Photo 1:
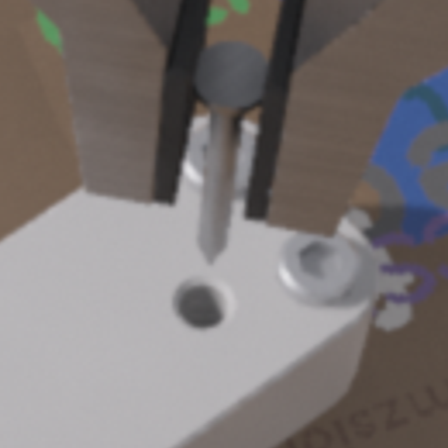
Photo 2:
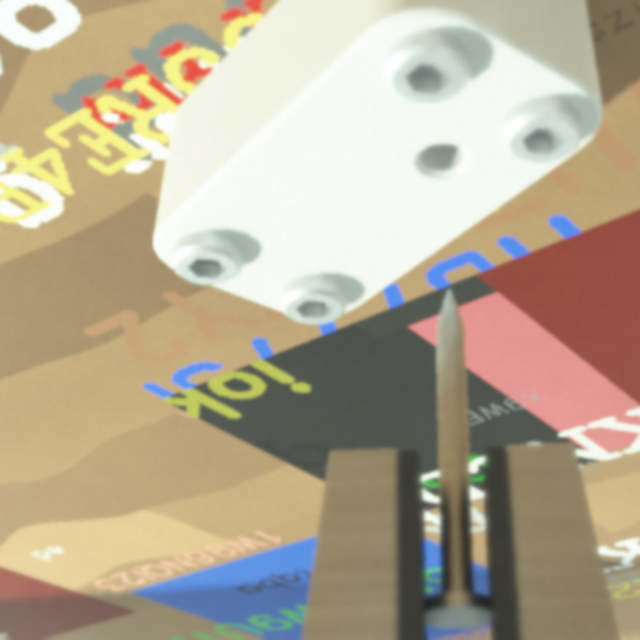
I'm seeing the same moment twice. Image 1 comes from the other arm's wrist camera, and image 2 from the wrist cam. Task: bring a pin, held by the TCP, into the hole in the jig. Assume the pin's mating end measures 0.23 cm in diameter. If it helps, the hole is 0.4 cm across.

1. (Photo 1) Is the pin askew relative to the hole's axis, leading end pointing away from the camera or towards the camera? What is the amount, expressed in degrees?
Away, 1°
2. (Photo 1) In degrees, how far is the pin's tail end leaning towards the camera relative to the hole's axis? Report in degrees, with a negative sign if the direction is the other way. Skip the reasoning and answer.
1
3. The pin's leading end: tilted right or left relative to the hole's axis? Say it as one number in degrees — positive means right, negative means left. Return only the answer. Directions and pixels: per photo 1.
1
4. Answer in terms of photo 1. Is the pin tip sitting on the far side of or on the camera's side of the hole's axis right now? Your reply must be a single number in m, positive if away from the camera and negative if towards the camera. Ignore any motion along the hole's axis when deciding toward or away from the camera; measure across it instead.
-0.0027
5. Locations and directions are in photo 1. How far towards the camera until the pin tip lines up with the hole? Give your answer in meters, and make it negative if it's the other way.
-0.0027
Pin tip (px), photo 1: (209, 262)
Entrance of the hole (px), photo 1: (204, 303)
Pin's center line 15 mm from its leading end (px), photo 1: (221, 162)
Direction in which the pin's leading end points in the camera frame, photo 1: [0.00, 0.39, 0.92]
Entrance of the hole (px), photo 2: (442, 161)
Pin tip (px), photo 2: (449, 290)
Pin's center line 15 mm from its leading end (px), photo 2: (454, 462)
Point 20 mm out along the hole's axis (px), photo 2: (450, 363)
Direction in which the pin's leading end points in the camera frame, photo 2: [-0.01, -0.78, 0.62]
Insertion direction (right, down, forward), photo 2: [-0.02, -0.77, 0.64]
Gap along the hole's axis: 0.0117 m
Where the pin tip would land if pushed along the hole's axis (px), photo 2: (444, 180)
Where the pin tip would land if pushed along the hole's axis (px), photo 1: (200, 332)
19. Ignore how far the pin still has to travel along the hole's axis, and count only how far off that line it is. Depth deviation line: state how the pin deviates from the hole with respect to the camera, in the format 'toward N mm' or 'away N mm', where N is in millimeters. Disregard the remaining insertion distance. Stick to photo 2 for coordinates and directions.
away 2.7 mm
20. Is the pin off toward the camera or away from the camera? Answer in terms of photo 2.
away from the camera
